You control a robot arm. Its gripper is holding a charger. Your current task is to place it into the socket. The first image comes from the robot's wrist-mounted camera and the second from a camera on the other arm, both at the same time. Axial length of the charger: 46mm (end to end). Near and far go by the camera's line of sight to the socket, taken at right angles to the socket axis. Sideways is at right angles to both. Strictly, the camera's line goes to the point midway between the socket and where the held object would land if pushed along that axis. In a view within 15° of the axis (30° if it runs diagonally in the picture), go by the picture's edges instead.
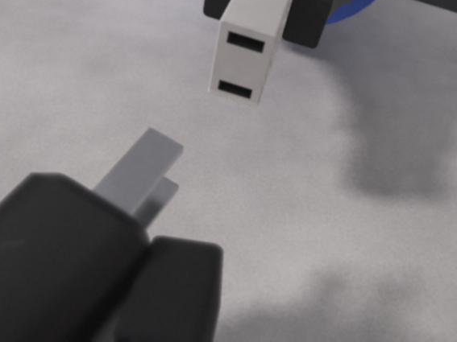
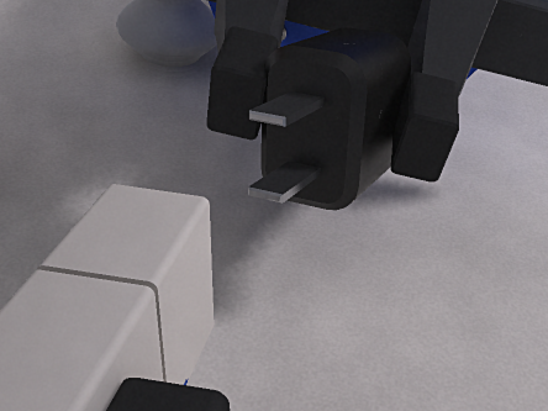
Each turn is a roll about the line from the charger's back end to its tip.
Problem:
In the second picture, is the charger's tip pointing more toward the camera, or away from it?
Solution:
Toward

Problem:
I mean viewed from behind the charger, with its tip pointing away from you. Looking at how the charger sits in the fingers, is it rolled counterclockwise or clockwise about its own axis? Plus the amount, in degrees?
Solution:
Clockwise, 10°

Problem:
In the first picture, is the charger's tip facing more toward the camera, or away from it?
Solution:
Away

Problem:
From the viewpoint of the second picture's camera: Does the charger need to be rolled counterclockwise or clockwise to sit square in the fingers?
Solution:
Clockwise
